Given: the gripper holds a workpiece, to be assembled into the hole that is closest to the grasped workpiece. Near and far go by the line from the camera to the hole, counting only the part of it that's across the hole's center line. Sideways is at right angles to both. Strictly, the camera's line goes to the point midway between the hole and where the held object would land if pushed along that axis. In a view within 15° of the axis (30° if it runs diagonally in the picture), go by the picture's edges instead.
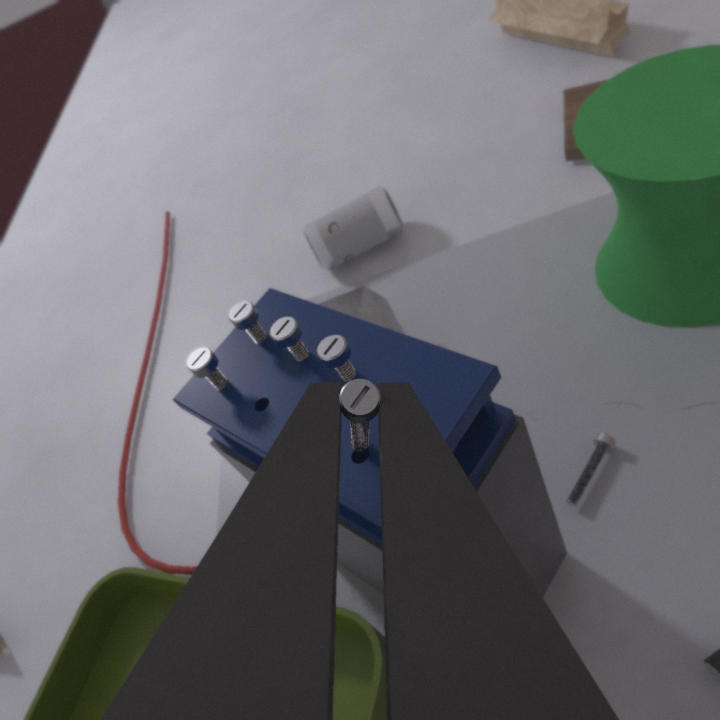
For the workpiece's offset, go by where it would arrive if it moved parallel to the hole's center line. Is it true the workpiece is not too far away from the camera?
No
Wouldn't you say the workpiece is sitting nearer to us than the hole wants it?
No
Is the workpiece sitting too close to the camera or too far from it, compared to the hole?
Too far
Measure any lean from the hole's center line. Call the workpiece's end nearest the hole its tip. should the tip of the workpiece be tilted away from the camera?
no
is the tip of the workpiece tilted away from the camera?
yes
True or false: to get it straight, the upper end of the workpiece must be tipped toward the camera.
False
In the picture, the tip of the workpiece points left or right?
left
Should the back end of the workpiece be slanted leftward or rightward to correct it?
It should be slanted leftward.
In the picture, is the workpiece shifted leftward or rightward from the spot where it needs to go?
It's shifted rightward.
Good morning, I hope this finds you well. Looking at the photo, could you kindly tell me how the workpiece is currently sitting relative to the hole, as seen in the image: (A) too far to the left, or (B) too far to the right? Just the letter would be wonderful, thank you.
B
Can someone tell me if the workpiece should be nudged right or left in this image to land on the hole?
It should be nudged left.
